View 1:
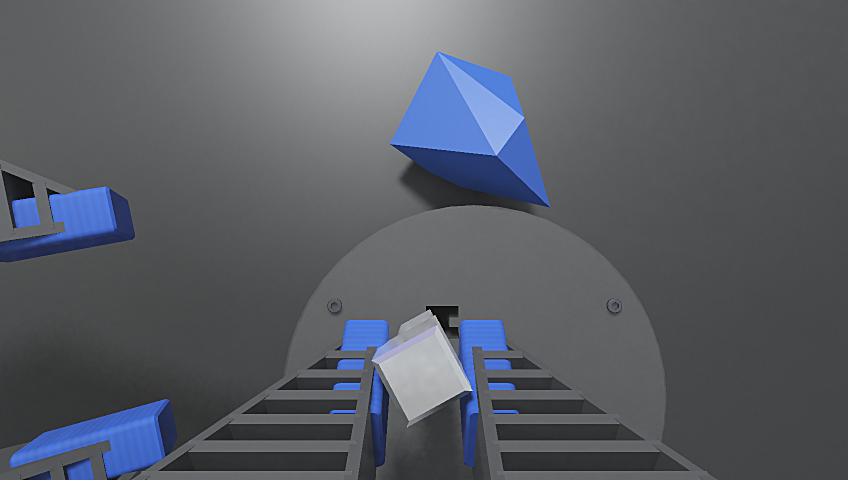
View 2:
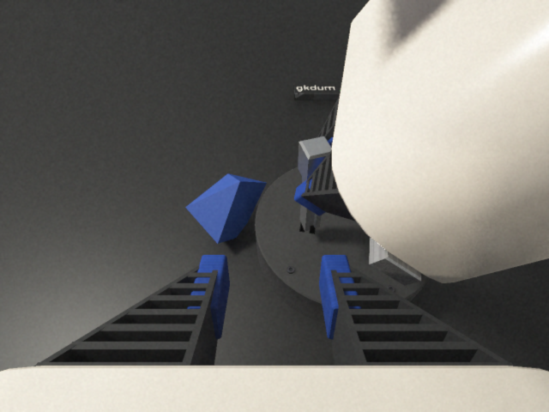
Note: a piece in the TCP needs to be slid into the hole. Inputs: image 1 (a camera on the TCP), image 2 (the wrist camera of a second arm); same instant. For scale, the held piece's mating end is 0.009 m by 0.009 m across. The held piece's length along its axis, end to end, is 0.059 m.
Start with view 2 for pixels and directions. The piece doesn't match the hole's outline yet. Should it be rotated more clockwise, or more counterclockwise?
It should be rotated more clockwise.

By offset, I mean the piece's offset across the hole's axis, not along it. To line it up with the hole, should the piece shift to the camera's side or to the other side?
the other side

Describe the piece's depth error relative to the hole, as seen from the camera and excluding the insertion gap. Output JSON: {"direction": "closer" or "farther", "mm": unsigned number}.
{"direction": "closer", "mm": 5.7}

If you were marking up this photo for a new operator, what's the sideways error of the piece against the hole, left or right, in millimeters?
Right, 0.8 mm

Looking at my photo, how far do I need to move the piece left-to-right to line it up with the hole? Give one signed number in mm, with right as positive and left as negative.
-0.8 mm

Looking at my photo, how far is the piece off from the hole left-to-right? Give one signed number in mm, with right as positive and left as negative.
+0.8 mm

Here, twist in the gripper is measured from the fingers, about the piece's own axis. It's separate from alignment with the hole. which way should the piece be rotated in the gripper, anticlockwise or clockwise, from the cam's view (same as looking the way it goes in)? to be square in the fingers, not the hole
clockwise
